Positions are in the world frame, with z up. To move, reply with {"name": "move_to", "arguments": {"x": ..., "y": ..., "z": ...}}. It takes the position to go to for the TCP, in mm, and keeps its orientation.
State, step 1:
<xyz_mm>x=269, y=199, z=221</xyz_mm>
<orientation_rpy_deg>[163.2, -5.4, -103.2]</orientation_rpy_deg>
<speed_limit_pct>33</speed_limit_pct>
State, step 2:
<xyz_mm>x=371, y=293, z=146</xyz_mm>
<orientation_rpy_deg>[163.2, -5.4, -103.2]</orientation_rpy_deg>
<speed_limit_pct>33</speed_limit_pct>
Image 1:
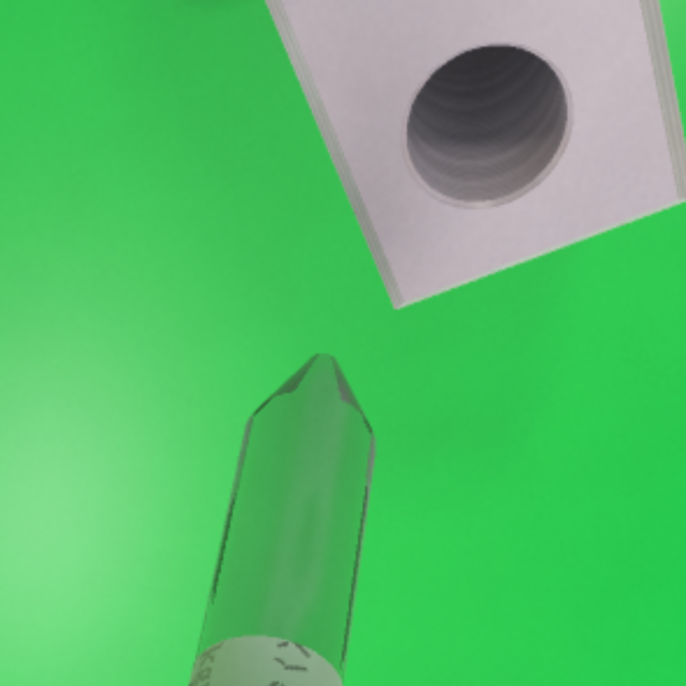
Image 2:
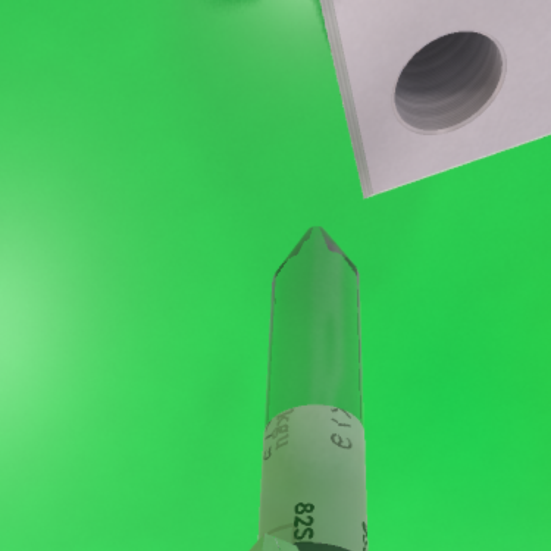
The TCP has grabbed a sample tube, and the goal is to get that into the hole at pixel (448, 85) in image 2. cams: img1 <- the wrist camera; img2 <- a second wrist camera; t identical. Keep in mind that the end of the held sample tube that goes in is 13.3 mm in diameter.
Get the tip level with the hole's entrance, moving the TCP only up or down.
{"name": "move_to", "arguments": {"x": 371, "y": 293, "z": 144}}
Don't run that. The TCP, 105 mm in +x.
{"name": "move_to", "arguments": {"x": 476, "y": 293, "z": 146}}
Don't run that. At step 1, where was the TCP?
x=269, y=199, z=221
